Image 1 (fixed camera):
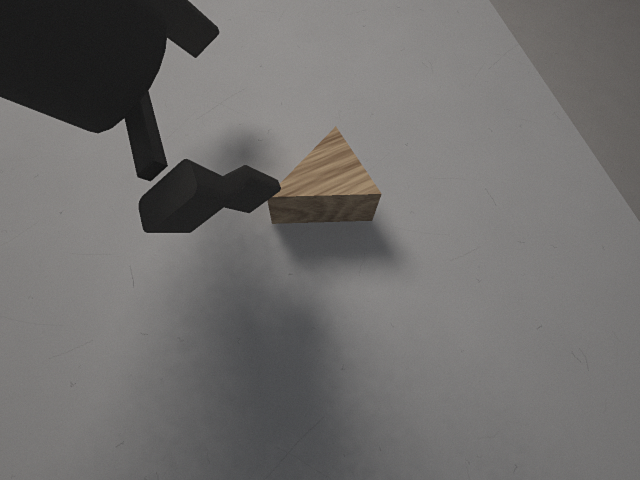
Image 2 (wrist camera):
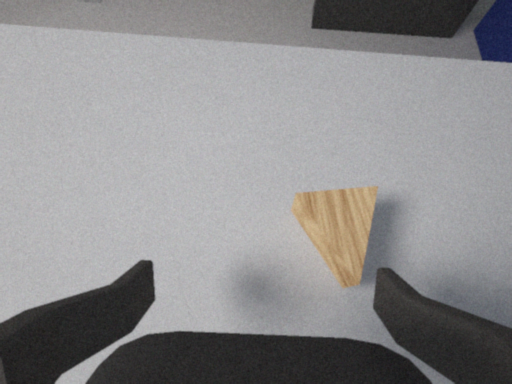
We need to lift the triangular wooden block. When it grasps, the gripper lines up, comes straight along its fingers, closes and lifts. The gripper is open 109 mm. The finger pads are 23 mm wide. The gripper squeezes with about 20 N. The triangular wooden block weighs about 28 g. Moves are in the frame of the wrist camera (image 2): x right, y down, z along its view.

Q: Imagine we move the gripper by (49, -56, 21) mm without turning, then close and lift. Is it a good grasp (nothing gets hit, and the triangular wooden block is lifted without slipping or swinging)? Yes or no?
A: No

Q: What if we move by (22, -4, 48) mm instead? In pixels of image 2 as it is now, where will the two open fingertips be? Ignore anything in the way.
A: (213, 251) and (374, 256)

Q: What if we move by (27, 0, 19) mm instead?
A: (214, 269) and (407, 276)
